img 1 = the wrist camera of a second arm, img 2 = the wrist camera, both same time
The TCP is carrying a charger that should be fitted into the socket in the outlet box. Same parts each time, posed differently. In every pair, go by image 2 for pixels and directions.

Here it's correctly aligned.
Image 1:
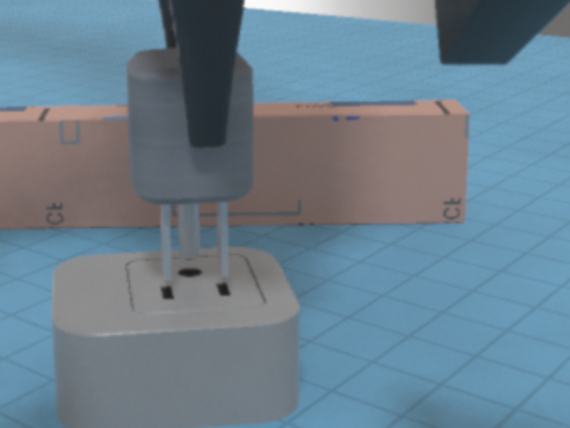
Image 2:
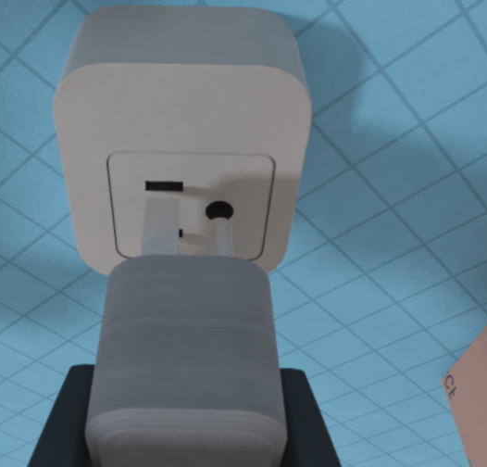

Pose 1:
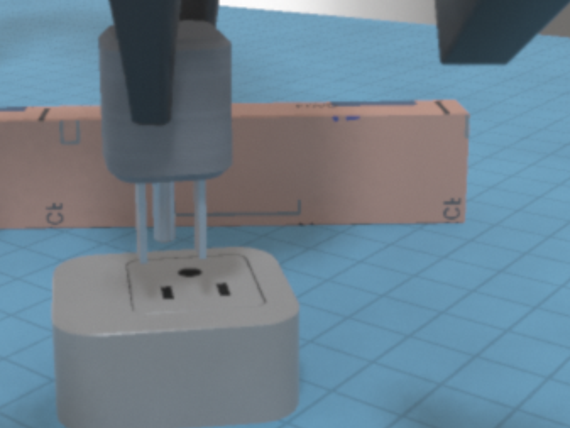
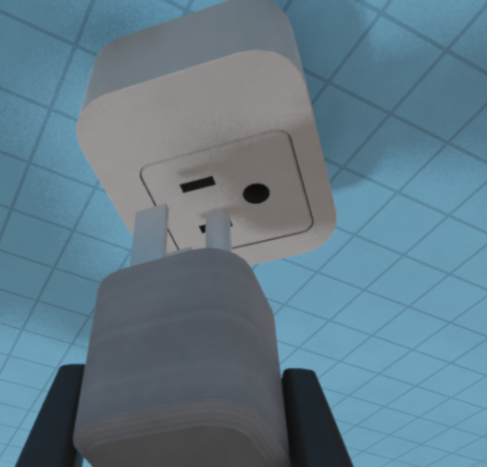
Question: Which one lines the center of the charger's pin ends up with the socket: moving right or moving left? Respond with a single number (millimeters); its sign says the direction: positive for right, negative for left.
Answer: 8
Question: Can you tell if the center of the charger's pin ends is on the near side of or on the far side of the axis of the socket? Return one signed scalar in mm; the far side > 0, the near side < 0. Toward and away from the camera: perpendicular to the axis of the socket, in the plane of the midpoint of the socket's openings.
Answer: -4
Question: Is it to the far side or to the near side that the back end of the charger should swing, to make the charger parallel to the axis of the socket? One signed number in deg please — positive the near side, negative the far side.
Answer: 0
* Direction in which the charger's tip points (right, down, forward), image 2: [0.02, -0.70, 0.71]

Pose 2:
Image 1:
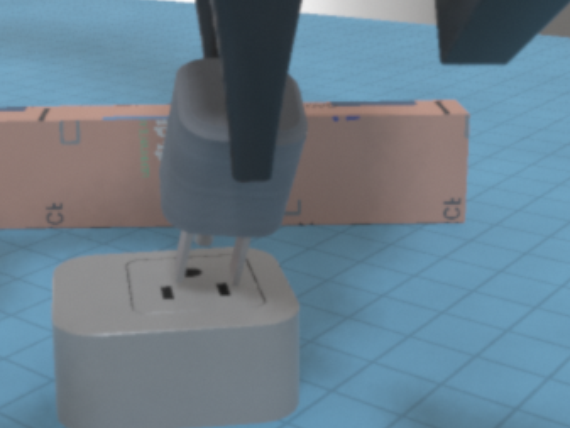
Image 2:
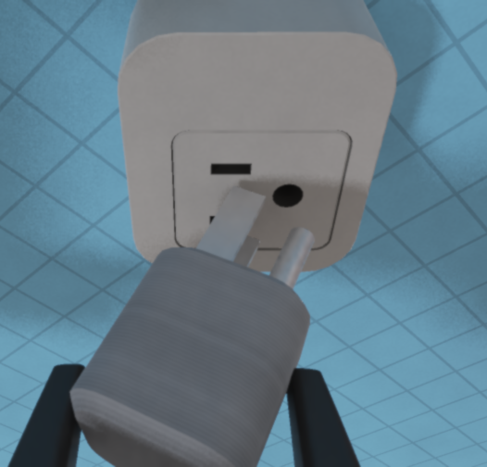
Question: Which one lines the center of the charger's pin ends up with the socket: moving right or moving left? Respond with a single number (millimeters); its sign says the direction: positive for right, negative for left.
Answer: -2
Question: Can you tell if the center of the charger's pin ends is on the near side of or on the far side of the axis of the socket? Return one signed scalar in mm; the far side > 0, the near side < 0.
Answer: 4
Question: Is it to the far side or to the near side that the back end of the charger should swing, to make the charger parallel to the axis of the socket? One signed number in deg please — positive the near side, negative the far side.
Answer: 3
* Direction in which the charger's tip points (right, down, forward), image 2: [0.44, -0.71, 0.56]
